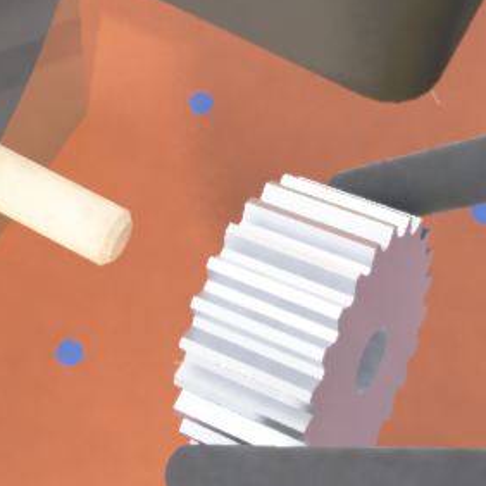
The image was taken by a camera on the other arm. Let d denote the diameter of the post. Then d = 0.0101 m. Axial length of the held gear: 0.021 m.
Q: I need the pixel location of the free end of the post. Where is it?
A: x=121, y=241
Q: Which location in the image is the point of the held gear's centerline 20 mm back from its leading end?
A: x=368, y=358
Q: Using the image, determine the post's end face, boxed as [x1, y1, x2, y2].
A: [110, 222, 132, 260]
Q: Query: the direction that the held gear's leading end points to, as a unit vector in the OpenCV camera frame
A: [-0.83, -0.27, 0.49]
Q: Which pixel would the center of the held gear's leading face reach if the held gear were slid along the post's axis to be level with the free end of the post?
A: x=109, y=237
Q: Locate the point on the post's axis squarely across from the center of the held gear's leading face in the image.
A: x=257, y=312
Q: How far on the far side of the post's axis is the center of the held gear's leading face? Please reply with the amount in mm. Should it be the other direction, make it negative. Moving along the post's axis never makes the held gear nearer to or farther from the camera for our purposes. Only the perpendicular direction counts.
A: -8.4
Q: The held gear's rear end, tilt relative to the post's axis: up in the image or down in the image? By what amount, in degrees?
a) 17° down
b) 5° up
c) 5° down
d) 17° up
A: b
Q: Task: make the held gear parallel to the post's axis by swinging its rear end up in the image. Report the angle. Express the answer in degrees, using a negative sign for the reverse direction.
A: -5
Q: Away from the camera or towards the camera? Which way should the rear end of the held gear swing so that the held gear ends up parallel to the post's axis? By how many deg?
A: Away, 13°
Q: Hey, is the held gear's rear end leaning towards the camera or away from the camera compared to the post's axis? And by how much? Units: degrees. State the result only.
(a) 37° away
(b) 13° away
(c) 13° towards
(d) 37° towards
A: c
